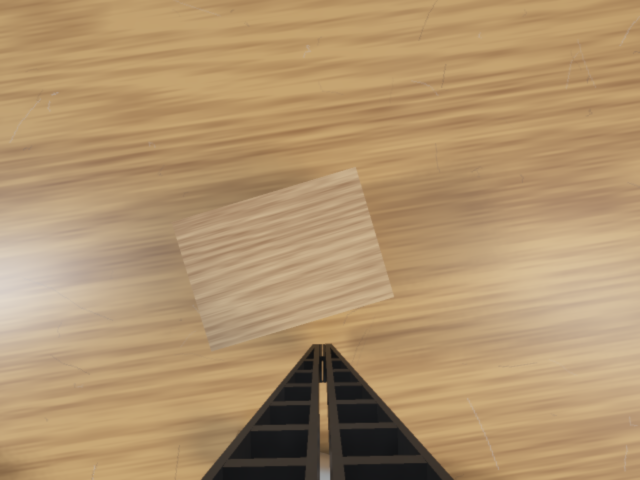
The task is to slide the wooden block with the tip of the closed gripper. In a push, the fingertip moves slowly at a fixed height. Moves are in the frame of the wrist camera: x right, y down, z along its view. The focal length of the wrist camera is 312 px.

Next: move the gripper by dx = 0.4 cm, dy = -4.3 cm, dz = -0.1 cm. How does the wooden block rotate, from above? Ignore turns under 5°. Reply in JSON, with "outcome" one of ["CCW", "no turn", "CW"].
{"outcome": "CCW"}

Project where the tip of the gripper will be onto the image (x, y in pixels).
(330, 274)

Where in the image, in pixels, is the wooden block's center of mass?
(289, 255)

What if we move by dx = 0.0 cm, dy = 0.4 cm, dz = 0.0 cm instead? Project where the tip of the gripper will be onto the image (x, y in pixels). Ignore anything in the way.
(322, 362)

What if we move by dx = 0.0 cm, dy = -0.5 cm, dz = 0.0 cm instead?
(322, 346)
